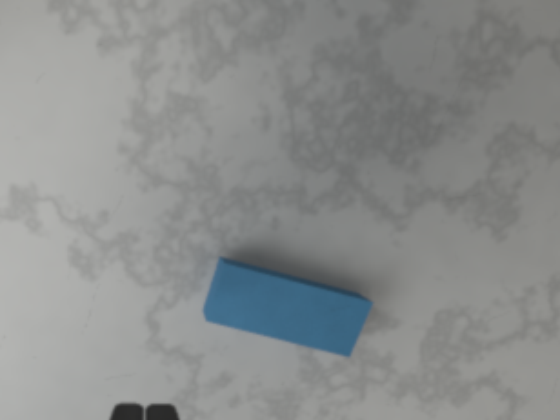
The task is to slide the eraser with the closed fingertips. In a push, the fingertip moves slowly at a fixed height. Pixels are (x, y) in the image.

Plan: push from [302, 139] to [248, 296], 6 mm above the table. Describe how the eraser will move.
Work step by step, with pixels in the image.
In the image, it goes mostly down.
The center of mass is at [284, 306].
The push's line passes left of the center of mass.
Pushing down, left of the center of mass, turns it counterclockwise.
Answer: It slides, and turns counterclockwise by about 25° (seen from above).
